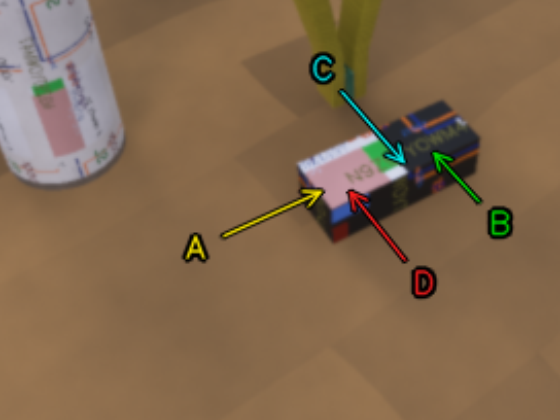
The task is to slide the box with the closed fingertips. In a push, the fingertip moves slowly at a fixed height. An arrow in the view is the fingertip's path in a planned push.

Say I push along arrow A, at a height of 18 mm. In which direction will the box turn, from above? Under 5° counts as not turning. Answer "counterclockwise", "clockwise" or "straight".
straight
